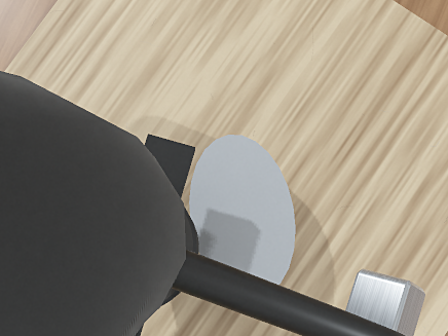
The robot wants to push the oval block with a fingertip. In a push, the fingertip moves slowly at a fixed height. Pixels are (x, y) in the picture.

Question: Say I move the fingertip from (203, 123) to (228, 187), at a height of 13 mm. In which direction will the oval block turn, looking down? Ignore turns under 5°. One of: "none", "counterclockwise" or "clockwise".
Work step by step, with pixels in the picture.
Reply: In the picture, it goes mostly down.
The center of mass is at (241, 218).
The push's line passes through the center of mass.
Pushing down, through the center of mass, slides it with almost no turn.
Answer: none
